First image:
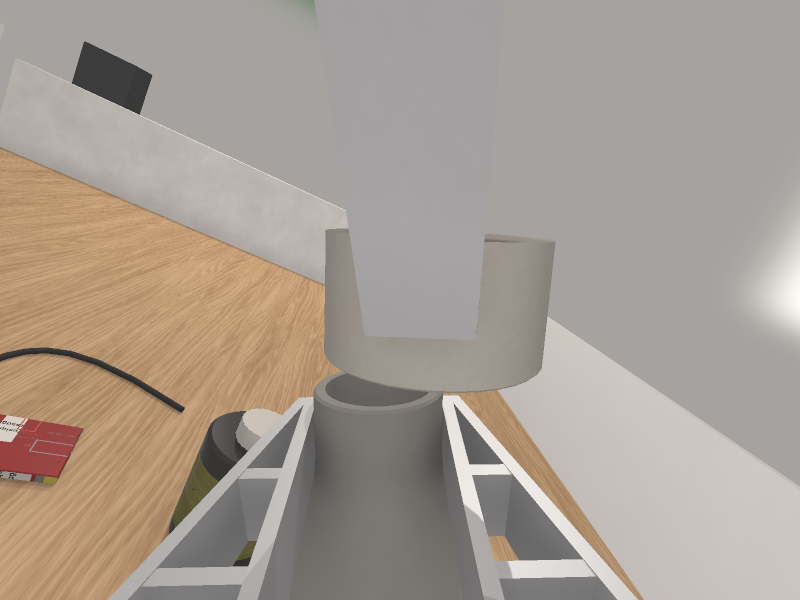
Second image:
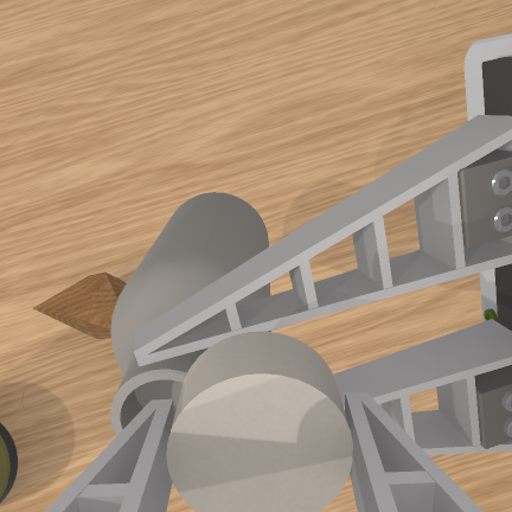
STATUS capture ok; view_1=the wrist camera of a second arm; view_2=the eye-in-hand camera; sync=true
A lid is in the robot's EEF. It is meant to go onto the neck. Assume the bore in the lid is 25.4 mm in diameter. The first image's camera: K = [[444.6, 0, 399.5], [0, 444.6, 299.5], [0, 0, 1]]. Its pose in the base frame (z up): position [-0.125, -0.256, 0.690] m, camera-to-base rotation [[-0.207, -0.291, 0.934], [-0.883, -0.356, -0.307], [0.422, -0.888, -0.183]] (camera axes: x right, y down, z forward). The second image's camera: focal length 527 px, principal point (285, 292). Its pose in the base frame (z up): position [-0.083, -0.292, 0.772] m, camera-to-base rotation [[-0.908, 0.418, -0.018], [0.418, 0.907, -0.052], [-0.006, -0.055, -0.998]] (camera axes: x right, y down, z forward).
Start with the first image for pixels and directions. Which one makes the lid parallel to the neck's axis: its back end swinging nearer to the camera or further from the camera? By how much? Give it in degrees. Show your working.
If it were straight, the lid would be seen about 74° from end-on
It's seen about 73° from end-on
Its back end leans 74 - 73 = 1° nearer to the camera, so its leading end points further from the camera
So: 1 deg further
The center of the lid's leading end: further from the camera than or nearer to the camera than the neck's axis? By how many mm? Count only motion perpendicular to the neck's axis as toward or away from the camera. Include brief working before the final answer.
The first image: leading end at (431, 352), neck at (378, 385)
The second image: leading end at (259, 403), neck at (167, 420)
Let g be the gap along the axis, d the offset away from the first image's camera, and s the offset to the right in the first image
s ≈ 8.4 mm
In the first image it looks 4.3 mm out along the axis: 0.94 g + 0.34 d - 0.02 s = 4.3
In the second image it looks 15.1 mm across the axis (right is positive): -0.88 d - 0.47 s = 15.1
Solving: g = 12.6 mm, d = -21.6 mm
So: 21.6 mm nearer
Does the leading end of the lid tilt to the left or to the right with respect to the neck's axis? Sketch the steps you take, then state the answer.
Leading end at (431, 352)
10 mm back along its center line: (435, 279)
If it were straight, that would be at (432, 278)
The difference has a component of 3.6 px to the right
At about 7.6 px/mm, that's 3.6 / 7.6 = 0.5 mm
Its back end leans asin(0.5 / 10) = 3° that way, so its leading end points to the left
So: Left
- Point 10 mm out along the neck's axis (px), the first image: (377, 333)
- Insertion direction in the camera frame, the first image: [0.00, 0.99, 0.16]
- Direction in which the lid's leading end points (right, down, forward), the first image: [-0.04, 0.98, 0.19]
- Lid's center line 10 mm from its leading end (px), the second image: (260, 435)
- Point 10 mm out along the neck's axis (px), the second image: (159, 451)
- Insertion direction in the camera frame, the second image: [-0.04, -0.37, 0.93]
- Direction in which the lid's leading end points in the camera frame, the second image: [-0.06, -0.33, 0.94]
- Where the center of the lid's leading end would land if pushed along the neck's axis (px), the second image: (260, 368)
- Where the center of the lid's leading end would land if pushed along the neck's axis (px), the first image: (430, 439)
